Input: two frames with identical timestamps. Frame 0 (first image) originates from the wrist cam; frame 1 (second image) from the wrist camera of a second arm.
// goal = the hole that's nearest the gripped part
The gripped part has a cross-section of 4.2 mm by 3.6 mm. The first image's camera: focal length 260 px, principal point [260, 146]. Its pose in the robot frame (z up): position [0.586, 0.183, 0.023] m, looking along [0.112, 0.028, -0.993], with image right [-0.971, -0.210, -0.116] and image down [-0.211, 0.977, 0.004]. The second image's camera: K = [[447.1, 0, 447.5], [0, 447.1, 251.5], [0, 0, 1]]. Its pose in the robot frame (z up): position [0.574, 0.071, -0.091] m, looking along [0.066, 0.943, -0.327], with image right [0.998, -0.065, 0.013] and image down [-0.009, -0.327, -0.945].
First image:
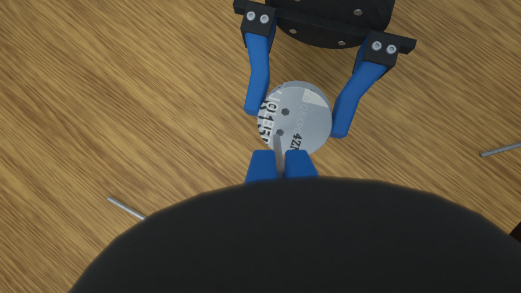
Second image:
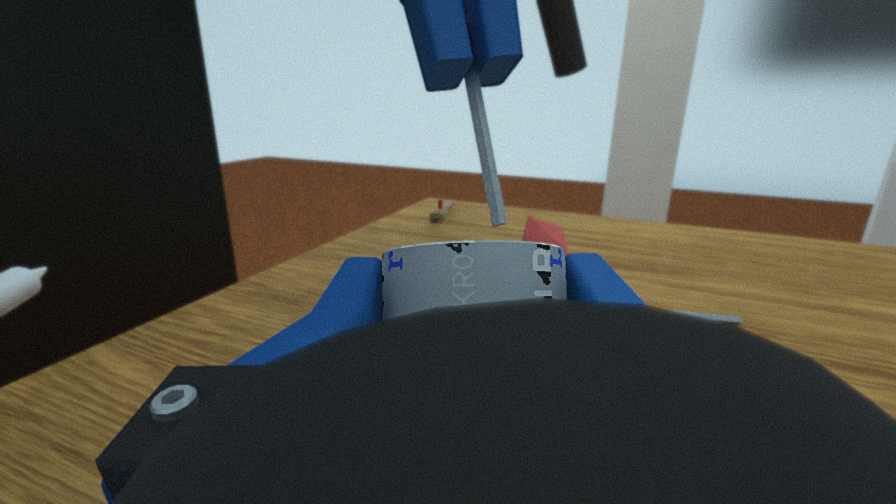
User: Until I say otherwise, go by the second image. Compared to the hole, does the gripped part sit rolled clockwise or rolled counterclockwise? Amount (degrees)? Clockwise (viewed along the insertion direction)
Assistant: Unclear from this view: somewhere between 13 degrees clockwise and 15 degrees counterclockwise. I'd look again from closer, or from another side.

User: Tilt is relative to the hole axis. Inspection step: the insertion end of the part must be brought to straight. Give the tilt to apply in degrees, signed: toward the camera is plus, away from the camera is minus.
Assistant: 6°

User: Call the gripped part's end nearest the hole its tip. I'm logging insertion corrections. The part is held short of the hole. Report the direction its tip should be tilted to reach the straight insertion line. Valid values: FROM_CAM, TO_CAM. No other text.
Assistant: TO_CAM

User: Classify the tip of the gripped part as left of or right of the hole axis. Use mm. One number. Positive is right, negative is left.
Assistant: 1.2

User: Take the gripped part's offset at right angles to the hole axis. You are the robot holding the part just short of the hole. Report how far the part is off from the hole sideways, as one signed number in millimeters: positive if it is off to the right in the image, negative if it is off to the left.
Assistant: +1.2 mm

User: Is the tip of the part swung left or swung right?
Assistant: It's swung right.
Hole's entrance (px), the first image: [279, 132]
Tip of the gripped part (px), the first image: [276, 136]
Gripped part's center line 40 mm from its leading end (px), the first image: [279, 172]
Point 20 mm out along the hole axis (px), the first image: [274, 147]
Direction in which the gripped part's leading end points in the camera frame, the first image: [0.02, -0.41, 0.91]
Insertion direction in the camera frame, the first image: [0.20, -0.44, 0.88]
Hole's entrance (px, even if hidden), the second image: [495, 256]
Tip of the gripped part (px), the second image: [499, 225]
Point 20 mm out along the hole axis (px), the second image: [493, 179]
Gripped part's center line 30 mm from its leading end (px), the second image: [477, 110]
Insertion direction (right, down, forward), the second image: [0.02, 0.99, -0.12]
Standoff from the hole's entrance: 7.9 mm
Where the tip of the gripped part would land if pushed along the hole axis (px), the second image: [500, 256]
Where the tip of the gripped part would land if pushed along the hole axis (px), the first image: [278, 131]
